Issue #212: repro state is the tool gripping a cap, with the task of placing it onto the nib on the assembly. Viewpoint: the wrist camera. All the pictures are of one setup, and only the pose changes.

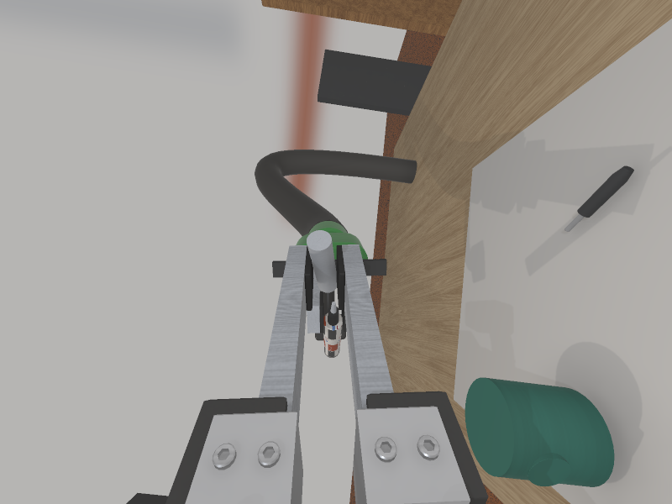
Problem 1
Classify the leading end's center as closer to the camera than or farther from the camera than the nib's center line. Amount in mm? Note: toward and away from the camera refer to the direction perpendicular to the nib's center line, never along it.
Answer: 2 mm closer
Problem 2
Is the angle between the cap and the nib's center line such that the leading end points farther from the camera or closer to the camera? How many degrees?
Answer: 0°
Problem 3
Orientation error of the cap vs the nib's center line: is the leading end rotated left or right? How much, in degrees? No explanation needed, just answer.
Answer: 5° right
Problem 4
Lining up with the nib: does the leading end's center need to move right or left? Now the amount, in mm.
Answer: 3 mm right
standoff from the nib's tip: 28 mm

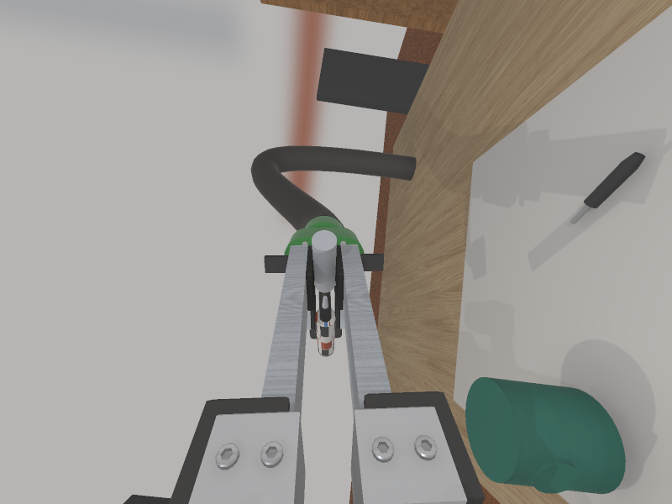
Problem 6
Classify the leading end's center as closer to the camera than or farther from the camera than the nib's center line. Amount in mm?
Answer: 0 mm
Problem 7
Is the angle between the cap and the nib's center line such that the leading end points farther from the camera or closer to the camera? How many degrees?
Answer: 0°
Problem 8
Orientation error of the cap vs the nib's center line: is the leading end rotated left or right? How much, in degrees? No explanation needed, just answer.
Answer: 0°
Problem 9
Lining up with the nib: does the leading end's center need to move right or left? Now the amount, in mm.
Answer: 0 mm
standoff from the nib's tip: 16 mm
